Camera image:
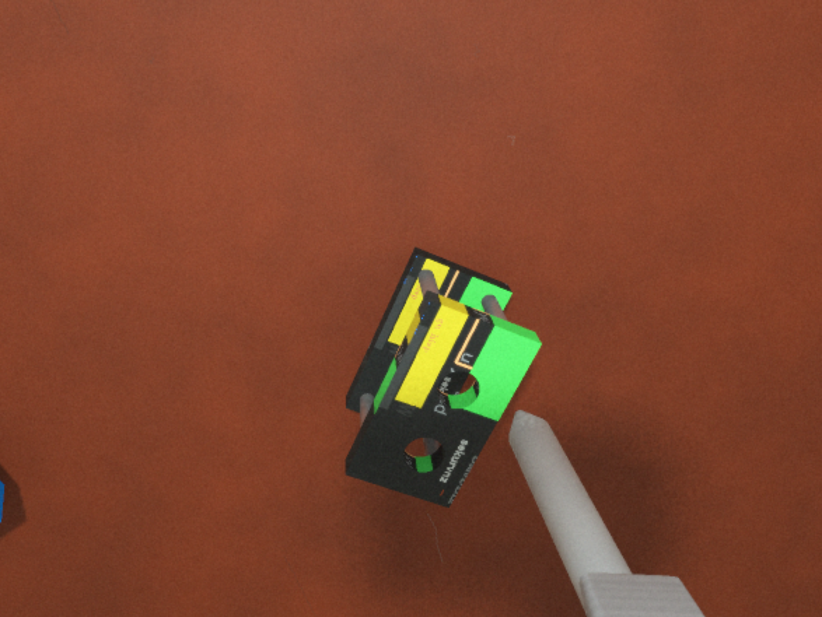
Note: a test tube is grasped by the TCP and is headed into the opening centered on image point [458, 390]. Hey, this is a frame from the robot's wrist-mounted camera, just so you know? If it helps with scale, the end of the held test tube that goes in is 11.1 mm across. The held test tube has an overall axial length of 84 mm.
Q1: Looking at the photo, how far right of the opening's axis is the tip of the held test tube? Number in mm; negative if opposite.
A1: +13.2
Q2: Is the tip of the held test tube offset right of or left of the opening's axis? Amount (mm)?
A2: Right, 13.2 mm
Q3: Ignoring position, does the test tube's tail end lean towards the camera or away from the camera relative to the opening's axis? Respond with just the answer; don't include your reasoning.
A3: Away
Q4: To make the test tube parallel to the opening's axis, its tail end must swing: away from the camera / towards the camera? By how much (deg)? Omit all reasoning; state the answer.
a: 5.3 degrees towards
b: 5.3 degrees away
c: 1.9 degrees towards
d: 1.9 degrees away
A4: c
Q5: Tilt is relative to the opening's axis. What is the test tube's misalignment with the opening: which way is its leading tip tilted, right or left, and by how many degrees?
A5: Left, 2.3 degrees
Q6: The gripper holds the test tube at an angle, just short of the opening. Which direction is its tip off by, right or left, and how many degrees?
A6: Left, 2.3 degrees
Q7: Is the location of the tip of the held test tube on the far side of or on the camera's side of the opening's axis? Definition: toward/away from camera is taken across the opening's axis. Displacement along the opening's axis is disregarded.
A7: Far side
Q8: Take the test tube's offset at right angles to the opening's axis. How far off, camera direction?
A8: 9.2 mm too far from the camera.
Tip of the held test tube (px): (519, 414)
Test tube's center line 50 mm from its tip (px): (584, 543)
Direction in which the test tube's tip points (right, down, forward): [-0.11, -0.43, 0.89]
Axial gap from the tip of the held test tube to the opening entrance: 6.9 mm
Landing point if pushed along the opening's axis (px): (514, 401)
